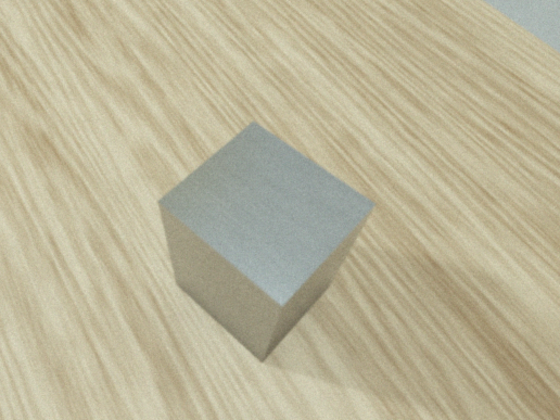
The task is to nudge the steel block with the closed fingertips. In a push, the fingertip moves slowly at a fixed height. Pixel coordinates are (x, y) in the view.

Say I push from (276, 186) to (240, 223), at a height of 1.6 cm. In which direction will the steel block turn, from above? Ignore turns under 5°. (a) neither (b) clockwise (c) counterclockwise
c
